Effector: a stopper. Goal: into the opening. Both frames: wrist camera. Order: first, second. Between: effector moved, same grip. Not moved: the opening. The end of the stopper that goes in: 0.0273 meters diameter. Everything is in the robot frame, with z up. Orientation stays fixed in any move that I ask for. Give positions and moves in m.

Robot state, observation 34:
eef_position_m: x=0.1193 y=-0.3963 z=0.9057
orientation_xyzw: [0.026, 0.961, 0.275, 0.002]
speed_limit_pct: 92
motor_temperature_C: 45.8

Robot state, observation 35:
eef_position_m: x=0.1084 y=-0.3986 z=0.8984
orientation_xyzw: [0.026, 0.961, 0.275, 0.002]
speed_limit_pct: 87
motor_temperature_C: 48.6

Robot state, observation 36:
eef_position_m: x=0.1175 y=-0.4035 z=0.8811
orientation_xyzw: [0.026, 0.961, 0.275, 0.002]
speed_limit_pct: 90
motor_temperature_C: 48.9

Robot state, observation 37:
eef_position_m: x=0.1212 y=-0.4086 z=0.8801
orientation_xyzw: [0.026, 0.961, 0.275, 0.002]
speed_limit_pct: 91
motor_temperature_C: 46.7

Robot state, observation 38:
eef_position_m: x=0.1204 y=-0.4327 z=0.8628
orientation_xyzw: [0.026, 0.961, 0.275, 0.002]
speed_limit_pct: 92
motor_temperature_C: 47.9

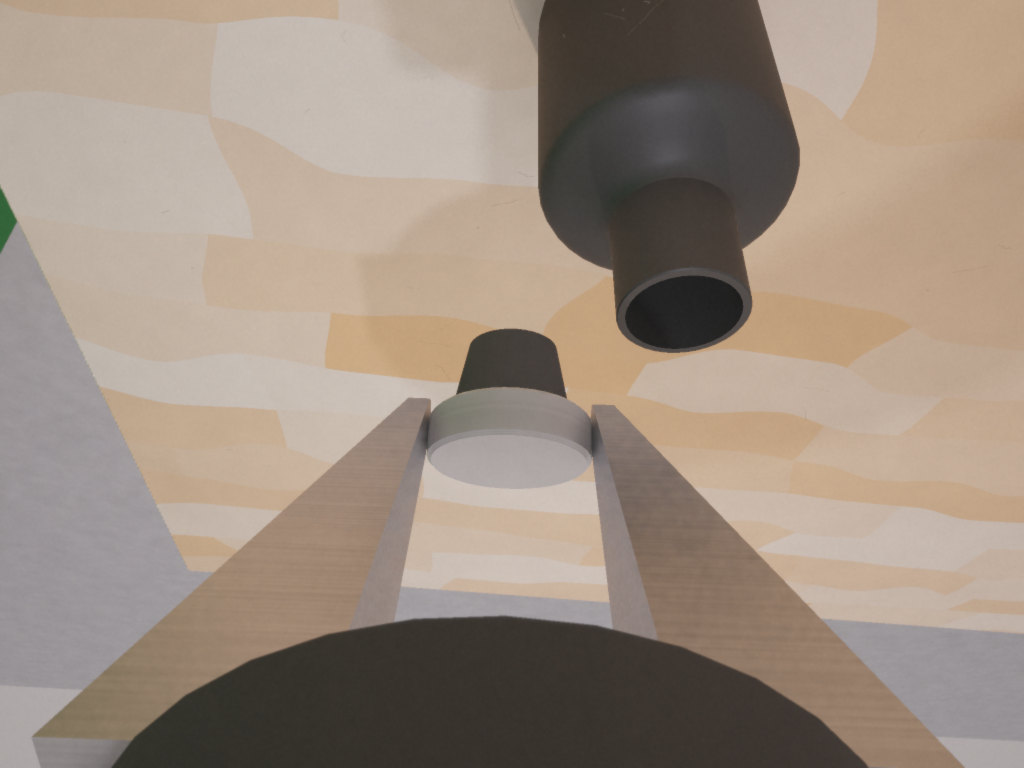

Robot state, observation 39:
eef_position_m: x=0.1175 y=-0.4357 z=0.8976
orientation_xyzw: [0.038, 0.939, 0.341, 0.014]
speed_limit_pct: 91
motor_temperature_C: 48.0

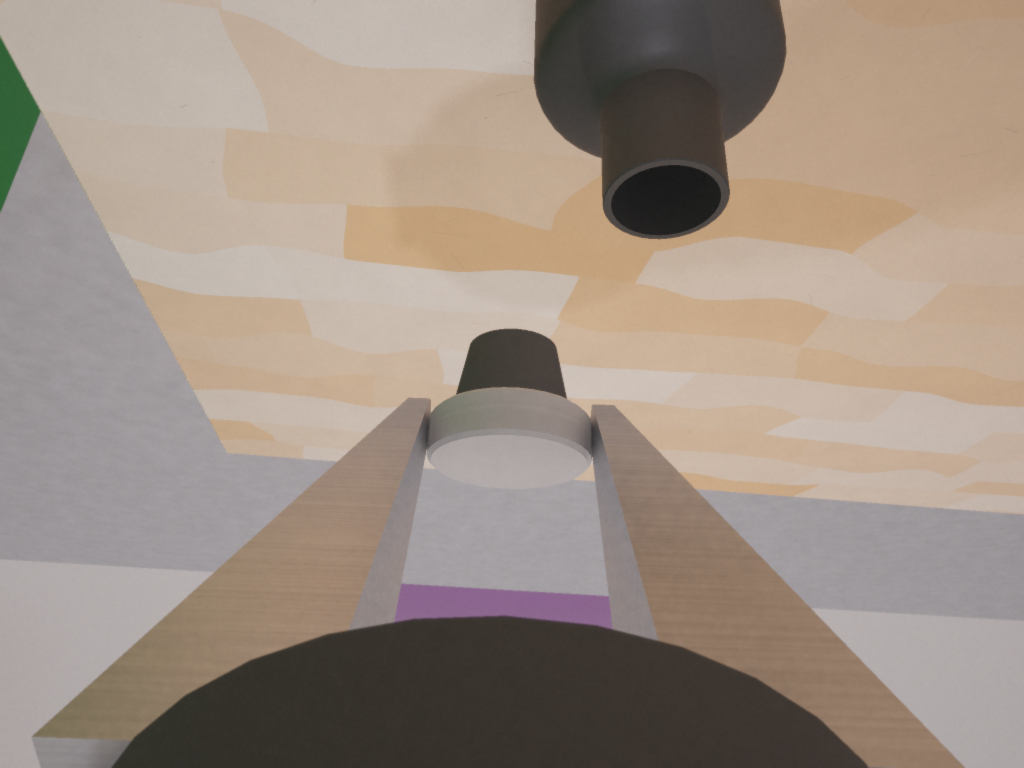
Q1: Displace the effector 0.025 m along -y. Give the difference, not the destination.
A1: x=0.0000 y=-0.0250 z=0.0000
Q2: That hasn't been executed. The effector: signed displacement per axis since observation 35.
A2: x=0.0091 y=-0.0371 z=-0.0008
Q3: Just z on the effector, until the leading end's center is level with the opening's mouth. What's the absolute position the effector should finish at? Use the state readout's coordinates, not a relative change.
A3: x=0.1175 y=-0.4357 z=0.8585
